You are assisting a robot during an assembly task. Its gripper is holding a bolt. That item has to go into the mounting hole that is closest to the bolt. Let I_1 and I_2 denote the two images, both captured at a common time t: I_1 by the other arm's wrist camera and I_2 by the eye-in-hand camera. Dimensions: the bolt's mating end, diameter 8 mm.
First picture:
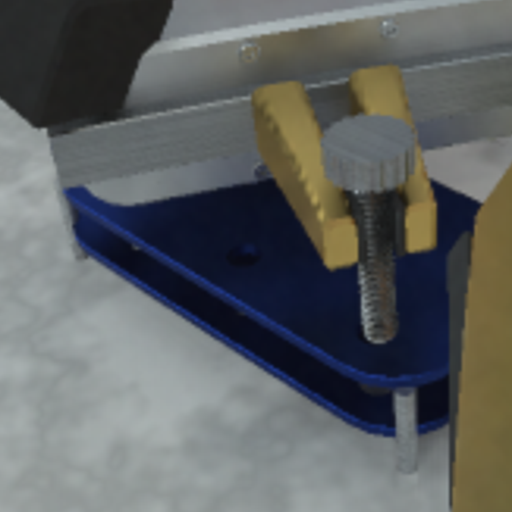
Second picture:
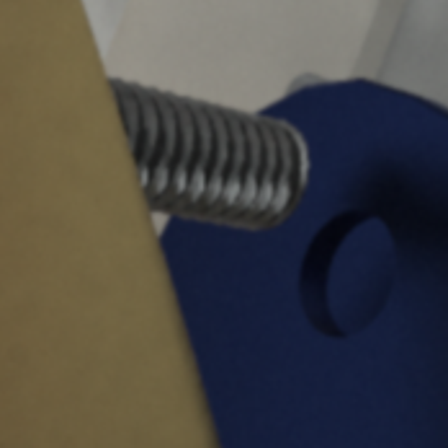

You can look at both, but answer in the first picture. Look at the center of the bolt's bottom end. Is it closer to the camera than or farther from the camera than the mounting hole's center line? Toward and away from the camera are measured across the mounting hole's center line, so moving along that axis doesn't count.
Closer

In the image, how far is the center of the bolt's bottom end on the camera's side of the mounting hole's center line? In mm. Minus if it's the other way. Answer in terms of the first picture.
+6.6

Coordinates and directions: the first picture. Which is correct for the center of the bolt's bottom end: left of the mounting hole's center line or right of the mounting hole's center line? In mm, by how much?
1.2 mm right

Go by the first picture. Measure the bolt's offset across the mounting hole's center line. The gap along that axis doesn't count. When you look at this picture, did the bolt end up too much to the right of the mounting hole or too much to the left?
right

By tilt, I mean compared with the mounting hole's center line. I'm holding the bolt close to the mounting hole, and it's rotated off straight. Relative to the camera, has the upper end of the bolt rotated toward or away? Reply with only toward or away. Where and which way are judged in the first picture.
away

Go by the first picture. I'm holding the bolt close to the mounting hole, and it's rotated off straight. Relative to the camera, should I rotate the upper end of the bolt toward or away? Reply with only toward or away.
toward
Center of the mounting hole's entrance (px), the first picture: (375, 331)
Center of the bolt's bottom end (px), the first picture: (380, 332)
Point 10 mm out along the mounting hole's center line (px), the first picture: (373, 300)
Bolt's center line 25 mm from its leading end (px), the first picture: (374, 245)
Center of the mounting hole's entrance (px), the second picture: (345, 273)
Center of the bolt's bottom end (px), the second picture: (272, 176)
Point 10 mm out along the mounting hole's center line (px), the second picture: (246, 253)
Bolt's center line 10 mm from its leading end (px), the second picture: (166, 153)
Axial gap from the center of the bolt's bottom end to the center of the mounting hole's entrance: 5.9 mm
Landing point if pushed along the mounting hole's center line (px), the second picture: (327, 190)
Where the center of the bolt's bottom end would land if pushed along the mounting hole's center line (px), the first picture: (381, 350)

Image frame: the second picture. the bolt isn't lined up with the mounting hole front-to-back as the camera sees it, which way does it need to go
forward, toward the camera
